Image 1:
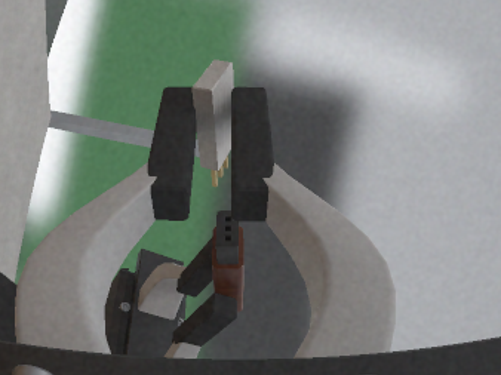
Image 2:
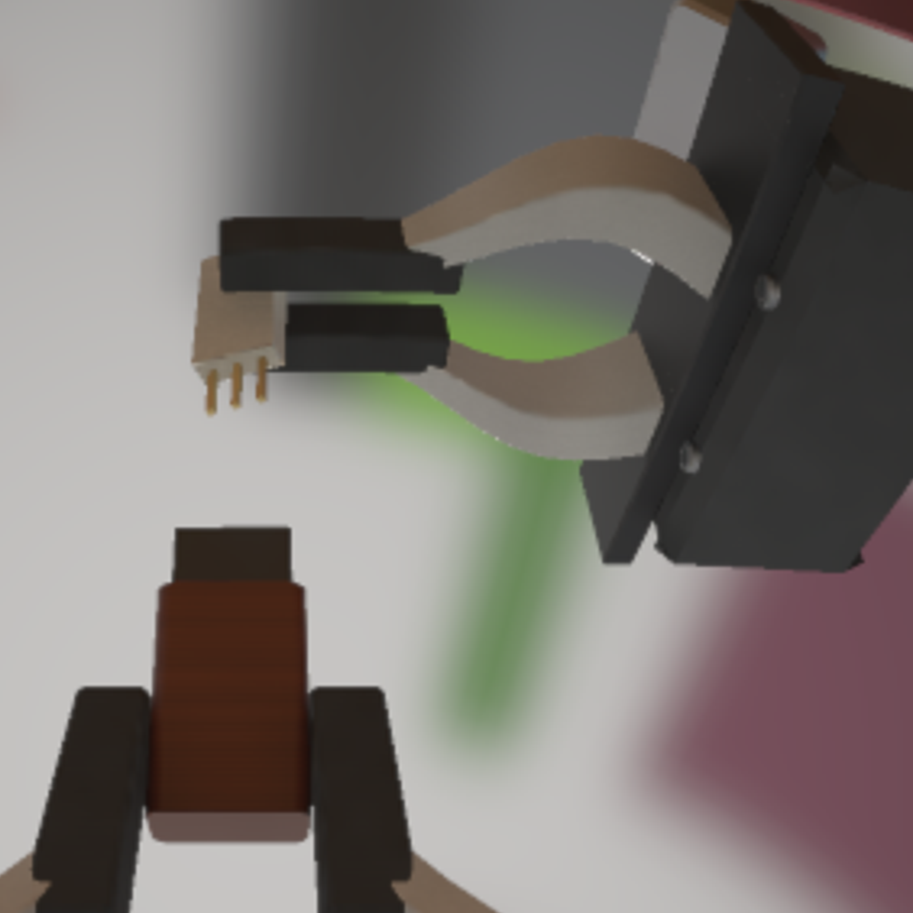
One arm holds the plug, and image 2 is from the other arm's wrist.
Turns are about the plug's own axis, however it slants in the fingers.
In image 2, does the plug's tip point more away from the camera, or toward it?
toward
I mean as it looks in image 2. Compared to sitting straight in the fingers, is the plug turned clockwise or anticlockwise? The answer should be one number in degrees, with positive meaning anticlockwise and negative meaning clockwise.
21
